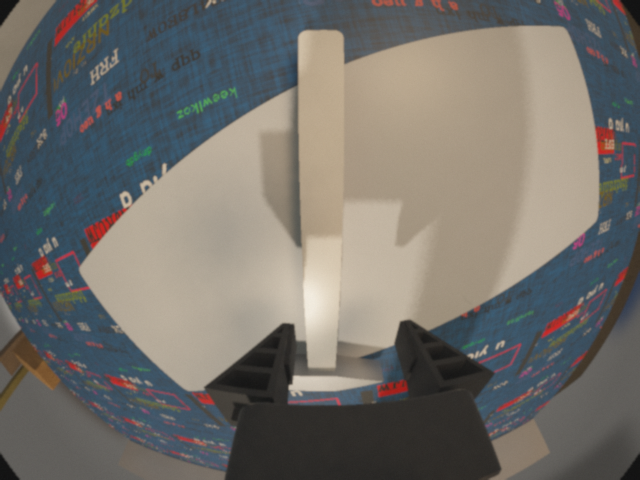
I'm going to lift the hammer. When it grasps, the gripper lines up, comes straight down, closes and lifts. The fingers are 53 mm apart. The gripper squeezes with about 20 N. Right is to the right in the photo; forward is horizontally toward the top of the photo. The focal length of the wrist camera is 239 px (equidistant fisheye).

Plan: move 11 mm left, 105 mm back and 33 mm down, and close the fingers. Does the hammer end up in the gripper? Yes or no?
No
